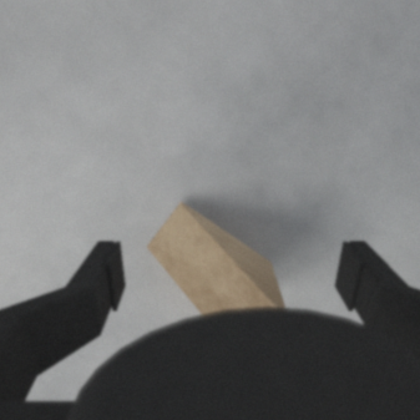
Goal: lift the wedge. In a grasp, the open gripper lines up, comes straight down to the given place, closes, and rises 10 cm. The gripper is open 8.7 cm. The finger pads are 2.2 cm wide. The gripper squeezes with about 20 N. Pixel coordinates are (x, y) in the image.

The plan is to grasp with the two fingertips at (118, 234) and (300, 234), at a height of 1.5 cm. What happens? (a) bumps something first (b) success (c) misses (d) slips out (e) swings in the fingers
d
